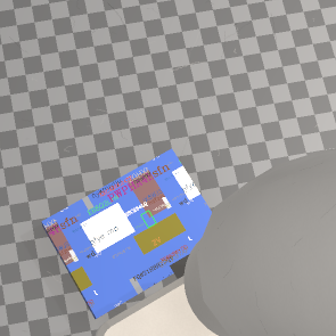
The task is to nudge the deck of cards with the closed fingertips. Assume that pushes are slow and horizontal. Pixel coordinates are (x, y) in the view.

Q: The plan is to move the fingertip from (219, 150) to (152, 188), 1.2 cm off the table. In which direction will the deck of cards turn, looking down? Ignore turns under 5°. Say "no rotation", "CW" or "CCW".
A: CCW
